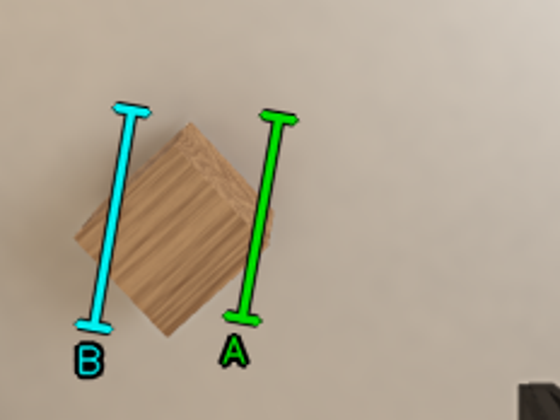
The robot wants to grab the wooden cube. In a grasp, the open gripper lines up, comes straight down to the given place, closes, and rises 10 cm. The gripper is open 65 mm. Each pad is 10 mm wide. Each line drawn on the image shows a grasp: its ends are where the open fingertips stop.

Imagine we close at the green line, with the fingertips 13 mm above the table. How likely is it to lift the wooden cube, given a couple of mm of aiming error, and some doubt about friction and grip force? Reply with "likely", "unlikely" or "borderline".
unlikely
